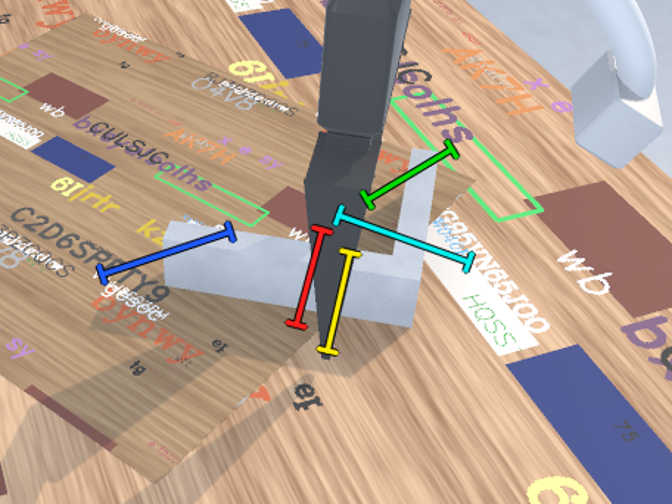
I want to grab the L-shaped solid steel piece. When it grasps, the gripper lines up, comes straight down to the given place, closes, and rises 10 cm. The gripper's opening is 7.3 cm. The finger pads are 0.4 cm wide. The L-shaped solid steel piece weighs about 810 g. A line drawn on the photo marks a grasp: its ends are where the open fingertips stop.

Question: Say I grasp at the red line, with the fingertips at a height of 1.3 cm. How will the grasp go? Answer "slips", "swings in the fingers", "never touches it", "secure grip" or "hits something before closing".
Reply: secure grip
